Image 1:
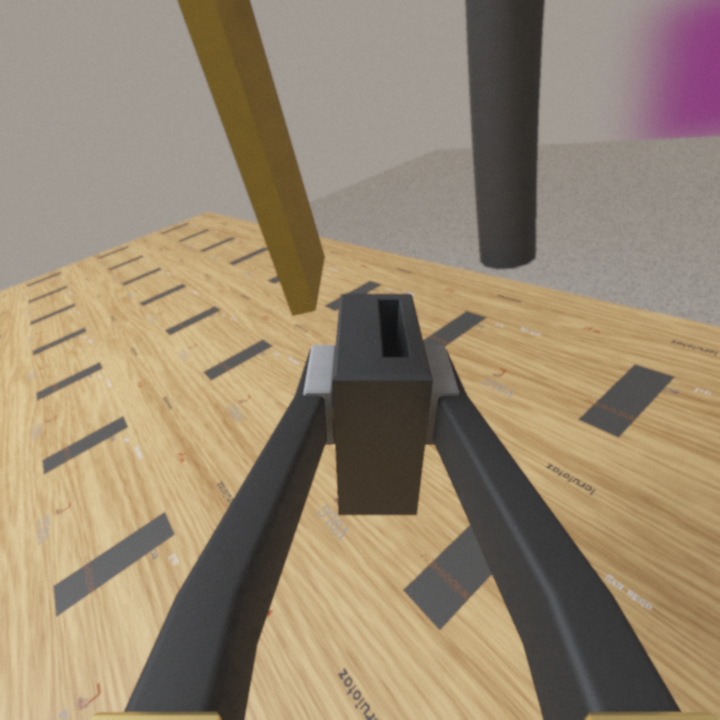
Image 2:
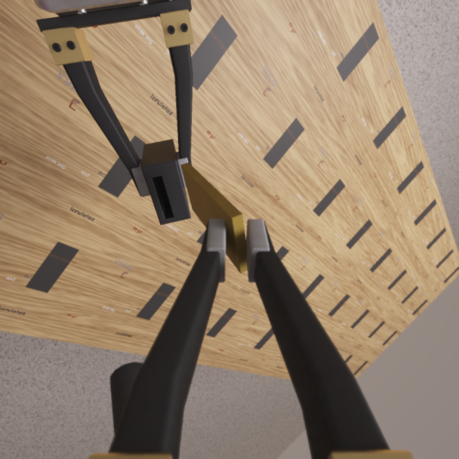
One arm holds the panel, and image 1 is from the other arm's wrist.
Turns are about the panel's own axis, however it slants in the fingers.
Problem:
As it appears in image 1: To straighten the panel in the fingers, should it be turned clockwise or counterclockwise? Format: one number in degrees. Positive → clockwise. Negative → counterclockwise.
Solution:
10
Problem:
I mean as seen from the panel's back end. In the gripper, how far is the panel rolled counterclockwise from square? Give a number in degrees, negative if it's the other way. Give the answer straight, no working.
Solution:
10
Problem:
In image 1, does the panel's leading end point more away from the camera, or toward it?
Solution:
away
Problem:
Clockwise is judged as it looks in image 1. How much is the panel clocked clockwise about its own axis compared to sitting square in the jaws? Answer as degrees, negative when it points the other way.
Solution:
-10
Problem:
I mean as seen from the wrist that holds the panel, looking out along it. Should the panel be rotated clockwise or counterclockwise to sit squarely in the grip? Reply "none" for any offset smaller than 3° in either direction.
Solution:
clockwise
